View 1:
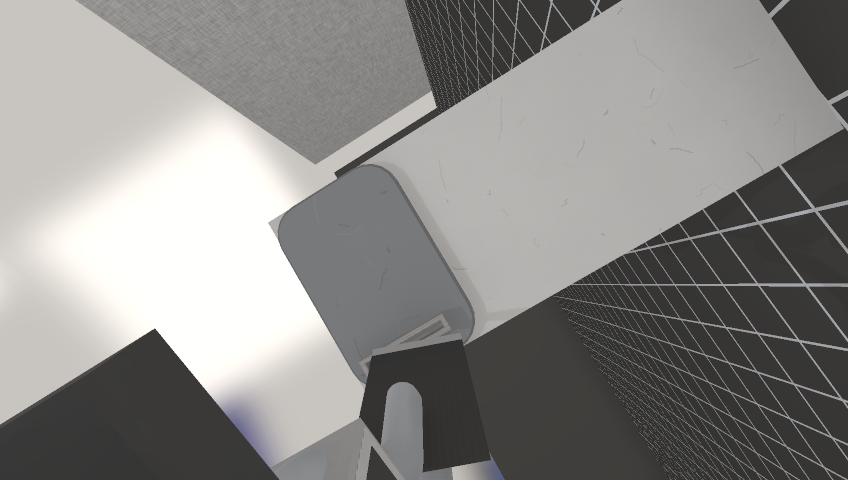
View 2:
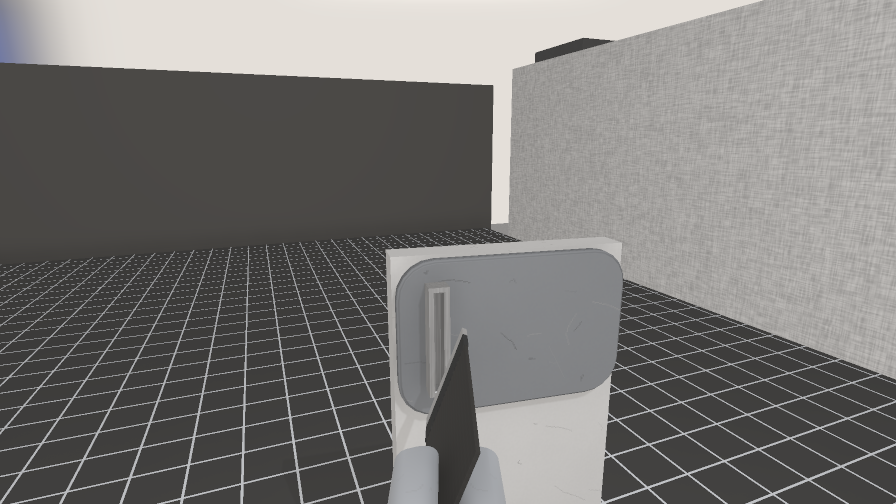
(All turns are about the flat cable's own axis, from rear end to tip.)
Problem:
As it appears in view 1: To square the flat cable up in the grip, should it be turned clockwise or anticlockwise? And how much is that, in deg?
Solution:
20.3 degrees anticlockwise

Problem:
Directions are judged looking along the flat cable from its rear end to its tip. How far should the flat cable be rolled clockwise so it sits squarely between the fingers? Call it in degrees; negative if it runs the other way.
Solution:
-20.3

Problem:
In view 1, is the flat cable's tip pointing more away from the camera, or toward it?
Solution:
away

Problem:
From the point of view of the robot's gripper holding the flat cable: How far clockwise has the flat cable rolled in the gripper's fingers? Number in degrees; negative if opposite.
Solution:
+20.3
